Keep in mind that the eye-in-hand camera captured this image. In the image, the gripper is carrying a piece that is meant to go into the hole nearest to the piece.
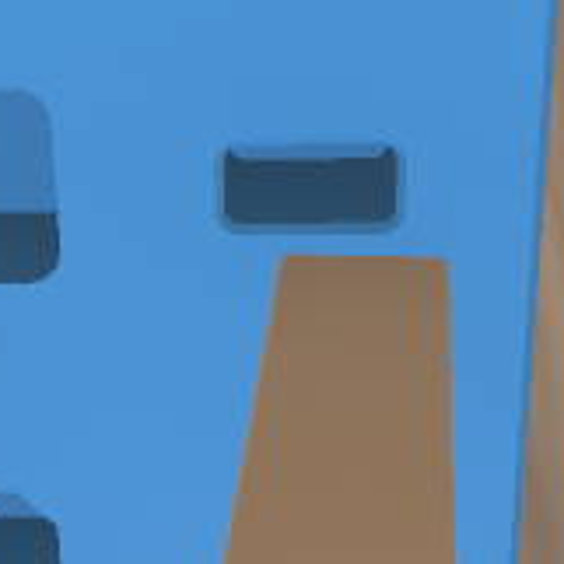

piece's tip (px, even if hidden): (364, 287)
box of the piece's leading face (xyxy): [288, 258, 442, 316]
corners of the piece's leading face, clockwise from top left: (288, 258), (442, 262), (439, 316), (288, 313)
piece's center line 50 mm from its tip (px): (344, 527)
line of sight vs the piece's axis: 22 deg
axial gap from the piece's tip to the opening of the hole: 12 mm
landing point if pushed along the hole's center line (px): (360, 245)
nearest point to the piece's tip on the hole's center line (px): (311, 227)
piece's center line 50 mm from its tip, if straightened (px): (387, 528)

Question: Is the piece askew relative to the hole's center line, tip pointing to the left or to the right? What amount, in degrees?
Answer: right, 4 deg

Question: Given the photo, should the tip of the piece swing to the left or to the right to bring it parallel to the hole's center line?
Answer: left

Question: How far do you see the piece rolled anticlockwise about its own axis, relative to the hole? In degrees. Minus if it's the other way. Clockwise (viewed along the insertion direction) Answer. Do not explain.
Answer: 0

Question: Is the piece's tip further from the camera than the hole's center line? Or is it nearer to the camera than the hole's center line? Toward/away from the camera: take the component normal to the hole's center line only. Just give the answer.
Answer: further

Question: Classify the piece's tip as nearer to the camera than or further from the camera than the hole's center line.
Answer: further
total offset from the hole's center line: 9 mm
